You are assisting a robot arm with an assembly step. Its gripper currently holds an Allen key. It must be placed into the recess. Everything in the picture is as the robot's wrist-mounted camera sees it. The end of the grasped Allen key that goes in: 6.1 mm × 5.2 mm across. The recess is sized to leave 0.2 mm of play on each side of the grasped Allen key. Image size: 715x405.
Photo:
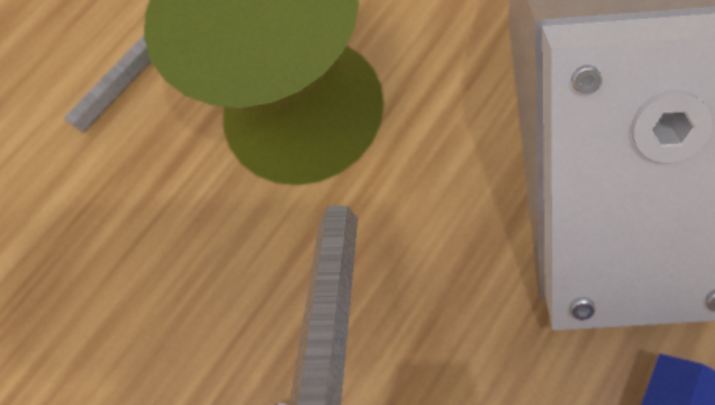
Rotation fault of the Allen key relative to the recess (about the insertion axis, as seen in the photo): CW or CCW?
CW
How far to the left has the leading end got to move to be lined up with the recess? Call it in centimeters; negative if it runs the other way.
-5.49
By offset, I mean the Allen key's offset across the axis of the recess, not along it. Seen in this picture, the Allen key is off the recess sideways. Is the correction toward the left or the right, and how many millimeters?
Toward the right, 54.9 mm
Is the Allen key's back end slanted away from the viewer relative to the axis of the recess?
yes
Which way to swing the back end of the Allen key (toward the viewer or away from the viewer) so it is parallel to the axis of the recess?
toward
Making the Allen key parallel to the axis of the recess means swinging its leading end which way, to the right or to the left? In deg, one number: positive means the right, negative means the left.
1.3
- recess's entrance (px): (673, 129)
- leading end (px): (339, 217)
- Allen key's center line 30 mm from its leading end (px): (319, 369)
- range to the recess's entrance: 12.3 cm
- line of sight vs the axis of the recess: 33.6 degrees
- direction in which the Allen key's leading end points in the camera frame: [-0.03, -0.48, 0.88]
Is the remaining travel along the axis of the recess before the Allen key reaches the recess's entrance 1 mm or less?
no
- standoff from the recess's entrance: 0.83 cm
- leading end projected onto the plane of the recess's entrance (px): (344, 188)
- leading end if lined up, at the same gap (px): (689, 155)
